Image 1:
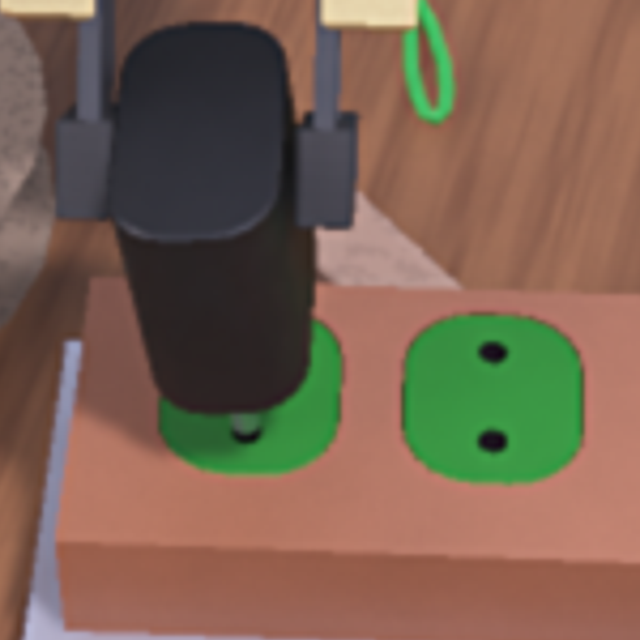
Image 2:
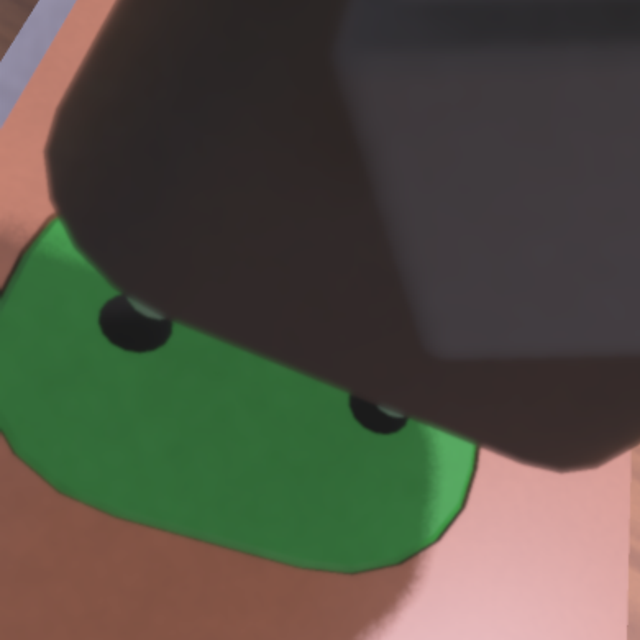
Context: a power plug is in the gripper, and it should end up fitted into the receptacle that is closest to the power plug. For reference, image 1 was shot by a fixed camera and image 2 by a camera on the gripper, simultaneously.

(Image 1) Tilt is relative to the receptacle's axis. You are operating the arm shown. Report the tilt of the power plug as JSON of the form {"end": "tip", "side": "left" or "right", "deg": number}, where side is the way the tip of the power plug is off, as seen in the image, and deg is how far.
{"end": "tip", "side": "right", "deg": 6}
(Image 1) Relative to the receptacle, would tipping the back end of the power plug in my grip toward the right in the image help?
Yes
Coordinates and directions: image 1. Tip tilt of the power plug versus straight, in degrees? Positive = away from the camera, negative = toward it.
+5°
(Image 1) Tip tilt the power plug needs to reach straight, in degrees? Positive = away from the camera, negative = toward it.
-5°
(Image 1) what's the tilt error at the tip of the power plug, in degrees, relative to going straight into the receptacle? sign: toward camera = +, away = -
-5°
